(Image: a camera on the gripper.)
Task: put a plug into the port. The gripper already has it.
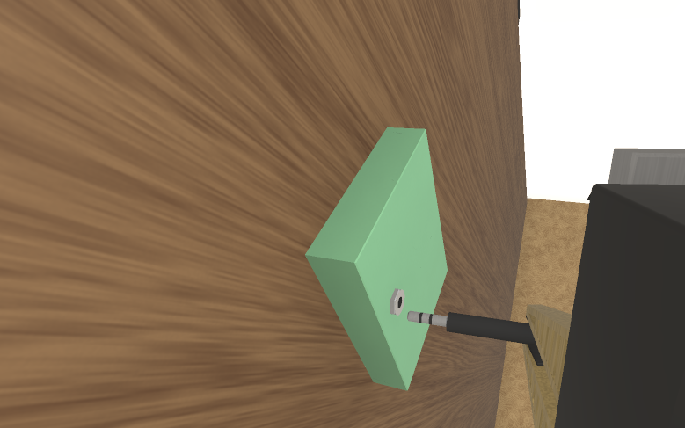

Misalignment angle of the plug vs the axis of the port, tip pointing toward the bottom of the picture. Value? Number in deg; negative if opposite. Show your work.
Tip at [408, 315]
30 mm back along its center line: [496, 329]
If it were straight, that would be at [495, 332]
The difference has a component of 3.8 px toward the top of the picture
At about 3.16 px/mm, that's 3.8 / 3.16 = 1.2 mm
Its rear end leans asin(1.2 / 30) = 2° that way, so its tip points toward the bottom of the picture
So: 2
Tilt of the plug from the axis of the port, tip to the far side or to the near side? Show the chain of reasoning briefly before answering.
If it were straight, the plug would be seen about 72° from end-on
It's seen about 76° from end-on
Its rear end leans 76 - 72 = 4° to the far side, so its tip points to the near side
So: near side
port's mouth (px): [399, 302]
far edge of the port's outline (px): [401, 302]
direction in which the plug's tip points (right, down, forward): [-0.97, -0.10, 0.23]
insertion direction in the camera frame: [-0.94, -0.12, 0.30]
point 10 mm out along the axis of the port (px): [426, 307]
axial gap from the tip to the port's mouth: 5.2 mm
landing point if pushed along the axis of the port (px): [394, 312]
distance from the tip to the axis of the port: 5.6 mm
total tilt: 5°
